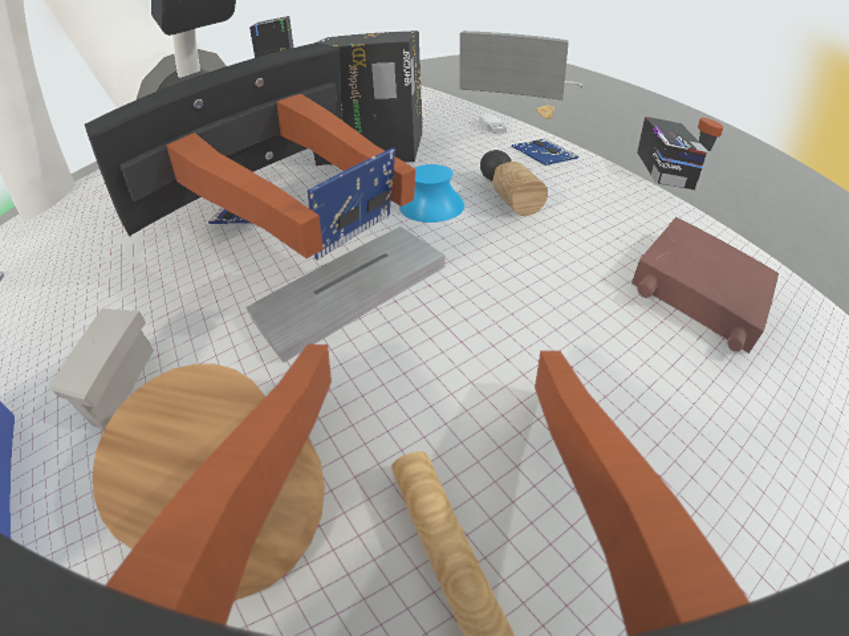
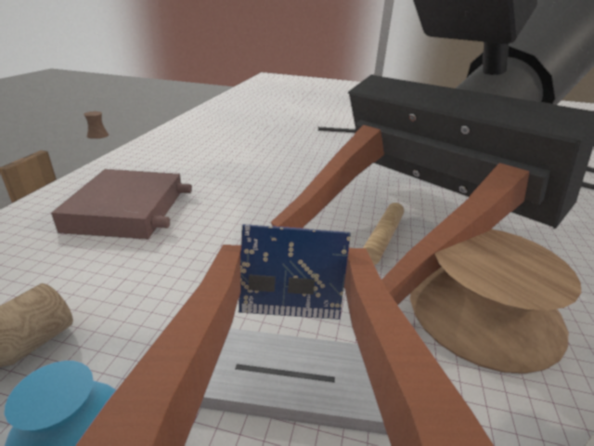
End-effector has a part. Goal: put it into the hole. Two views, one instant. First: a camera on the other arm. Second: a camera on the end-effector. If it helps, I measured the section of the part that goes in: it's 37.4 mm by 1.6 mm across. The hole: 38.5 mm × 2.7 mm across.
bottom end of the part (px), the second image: (289, 315)
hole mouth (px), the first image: (351, 272)
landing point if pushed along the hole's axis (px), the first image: (361, 280)
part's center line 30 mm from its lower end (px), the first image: (353, 175)
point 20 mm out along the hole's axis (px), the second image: (286, 336)
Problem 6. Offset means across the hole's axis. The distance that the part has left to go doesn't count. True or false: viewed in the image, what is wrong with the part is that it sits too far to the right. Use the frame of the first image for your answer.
True
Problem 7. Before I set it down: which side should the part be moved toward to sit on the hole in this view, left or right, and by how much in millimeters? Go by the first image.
Left, 3.4 millimeters
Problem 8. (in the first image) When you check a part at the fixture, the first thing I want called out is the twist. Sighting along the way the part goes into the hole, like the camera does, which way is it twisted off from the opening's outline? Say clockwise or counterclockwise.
counterclockwise
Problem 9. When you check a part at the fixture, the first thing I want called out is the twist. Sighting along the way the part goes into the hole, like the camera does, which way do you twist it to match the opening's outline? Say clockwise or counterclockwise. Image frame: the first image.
clockwise
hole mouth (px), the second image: (284, 373)
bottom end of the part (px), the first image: (353, 236)
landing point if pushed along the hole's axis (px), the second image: (287, 357)
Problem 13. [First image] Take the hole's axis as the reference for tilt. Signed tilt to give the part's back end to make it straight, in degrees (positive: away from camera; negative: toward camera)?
+13.2°
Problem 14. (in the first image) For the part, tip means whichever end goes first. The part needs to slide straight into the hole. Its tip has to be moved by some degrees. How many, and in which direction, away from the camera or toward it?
13.2 degrees, toward the camera.
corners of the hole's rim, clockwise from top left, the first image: (312, 291), (385, 253), (388, 255), (316, 294)
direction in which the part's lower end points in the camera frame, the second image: [-0.08, 0.95, 0.29]
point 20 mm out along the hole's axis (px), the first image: (344, 235)
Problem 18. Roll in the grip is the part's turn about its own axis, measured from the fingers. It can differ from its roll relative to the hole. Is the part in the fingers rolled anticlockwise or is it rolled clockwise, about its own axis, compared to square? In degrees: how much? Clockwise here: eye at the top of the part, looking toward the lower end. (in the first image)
anticlockwise, 0.6°
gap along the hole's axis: 23.0 mm
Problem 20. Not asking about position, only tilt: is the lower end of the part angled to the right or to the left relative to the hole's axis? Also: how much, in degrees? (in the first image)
left, 6.2°
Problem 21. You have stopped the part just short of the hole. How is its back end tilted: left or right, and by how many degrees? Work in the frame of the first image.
Right, 6.2°
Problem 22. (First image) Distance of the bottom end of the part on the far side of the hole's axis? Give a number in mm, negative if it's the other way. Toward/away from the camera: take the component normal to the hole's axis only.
-6.5
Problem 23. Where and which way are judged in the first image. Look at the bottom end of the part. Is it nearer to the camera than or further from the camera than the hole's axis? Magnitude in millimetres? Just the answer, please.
nearer, 6.5 mm
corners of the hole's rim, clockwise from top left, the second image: (236, 363), (335, 376), (334, 382), (234, 369)
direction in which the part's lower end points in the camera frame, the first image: [-0.14, 0.54, 0.83]
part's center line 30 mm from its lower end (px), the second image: (295, 238)
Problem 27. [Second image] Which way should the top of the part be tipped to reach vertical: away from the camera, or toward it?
toward
